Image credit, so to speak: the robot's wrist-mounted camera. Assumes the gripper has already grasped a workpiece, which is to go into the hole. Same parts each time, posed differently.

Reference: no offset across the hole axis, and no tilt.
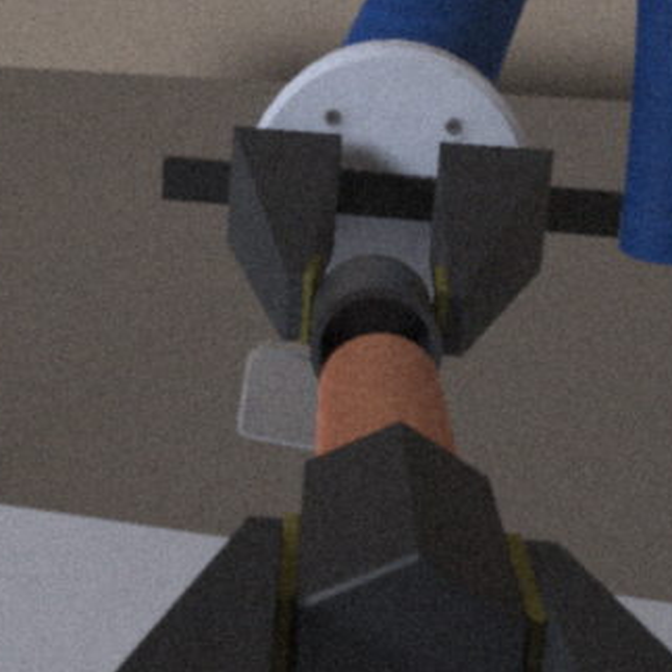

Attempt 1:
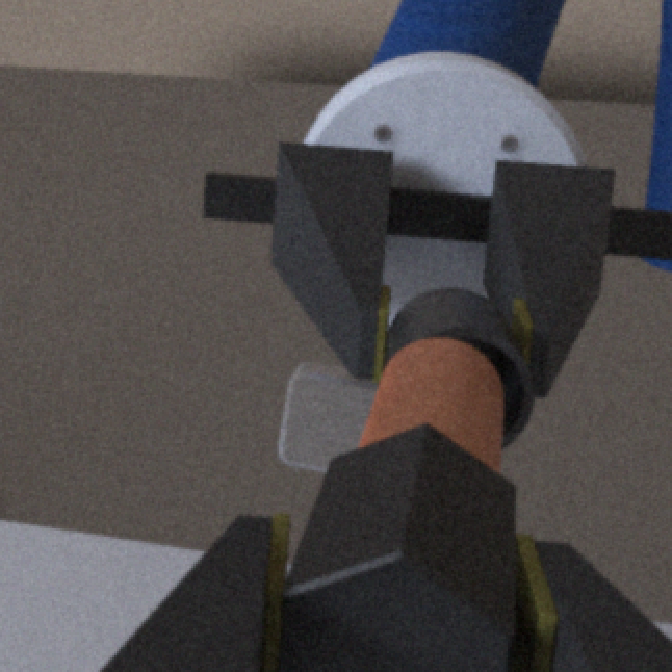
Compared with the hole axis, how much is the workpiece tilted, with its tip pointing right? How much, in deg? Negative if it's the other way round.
8.4
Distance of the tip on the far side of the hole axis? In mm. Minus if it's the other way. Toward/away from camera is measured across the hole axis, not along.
-3.1
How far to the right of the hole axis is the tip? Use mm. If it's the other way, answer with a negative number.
-3.1
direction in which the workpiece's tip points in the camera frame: [0.22, -0.20, 0.95]

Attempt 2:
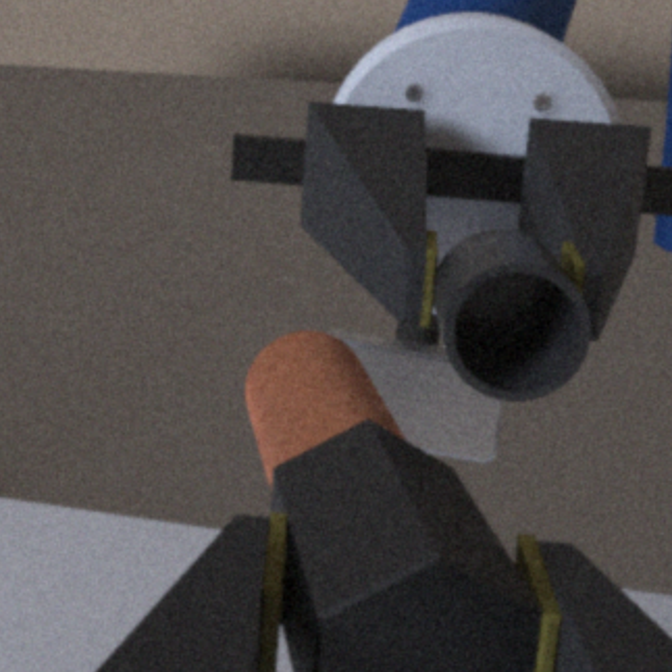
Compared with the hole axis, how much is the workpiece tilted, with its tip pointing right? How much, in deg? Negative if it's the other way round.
-10.5
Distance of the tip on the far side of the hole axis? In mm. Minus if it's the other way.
1.8
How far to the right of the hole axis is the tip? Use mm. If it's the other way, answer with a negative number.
-34.9
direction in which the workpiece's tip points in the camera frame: [-0.12, -0.22, 0.97]

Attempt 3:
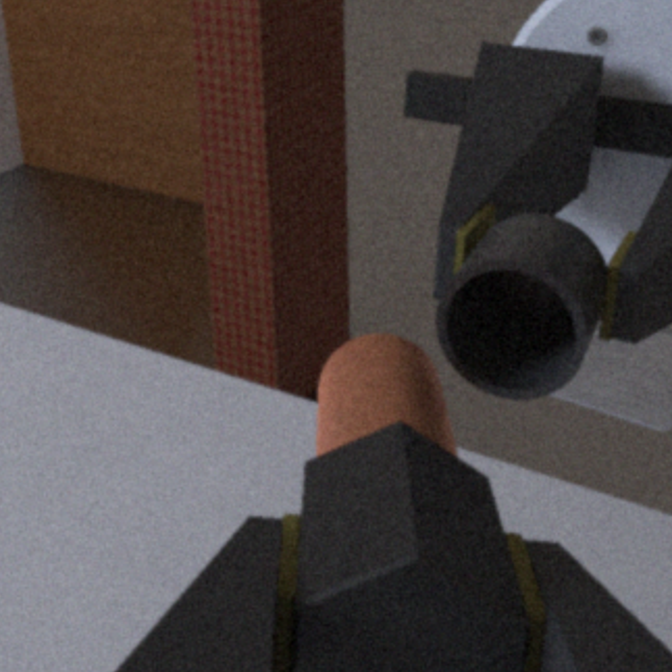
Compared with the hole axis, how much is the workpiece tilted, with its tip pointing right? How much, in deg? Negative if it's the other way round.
-20.1
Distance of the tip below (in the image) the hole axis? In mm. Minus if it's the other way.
12.5
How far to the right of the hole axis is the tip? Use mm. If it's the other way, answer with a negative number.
-19.5
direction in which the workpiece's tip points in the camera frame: [0.07, -0.21, 0.98]

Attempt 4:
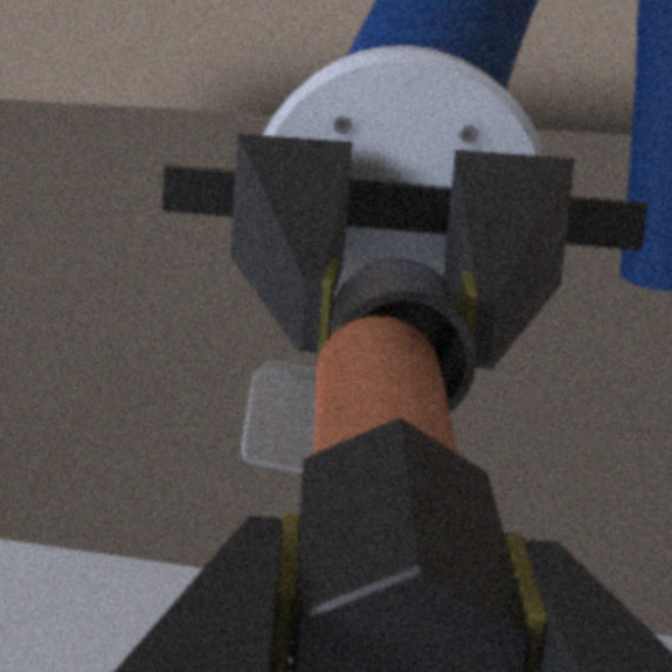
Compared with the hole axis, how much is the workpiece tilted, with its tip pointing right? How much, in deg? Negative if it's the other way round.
1.1
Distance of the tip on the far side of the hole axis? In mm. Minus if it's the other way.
0.2
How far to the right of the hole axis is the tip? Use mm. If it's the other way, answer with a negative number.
-4.4
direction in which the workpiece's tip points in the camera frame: [0.07, -0.26, 0.96]
